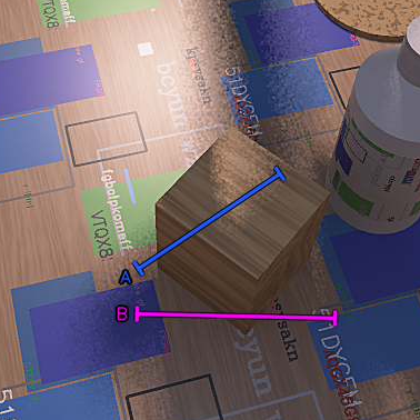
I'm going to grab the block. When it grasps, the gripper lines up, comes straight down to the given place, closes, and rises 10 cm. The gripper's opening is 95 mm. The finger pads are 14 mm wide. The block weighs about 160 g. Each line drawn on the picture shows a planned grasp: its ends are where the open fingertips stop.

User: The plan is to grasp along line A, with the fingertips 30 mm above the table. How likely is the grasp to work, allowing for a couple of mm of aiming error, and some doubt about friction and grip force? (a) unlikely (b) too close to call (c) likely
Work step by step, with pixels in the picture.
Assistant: Open fingertips: [138, 268] and [279, 173]
Way in: clear.
The fingers overlap it by 43 mm from their tips.
Width at the pads: 64 mm
Once gripped, the pads press on it about 10° from head-on.
Weight: about 160 g
Center of mass: [238, 232], 18 mm horizontally from the middle of where it's gripped
The pads can hold that.
Answer: c
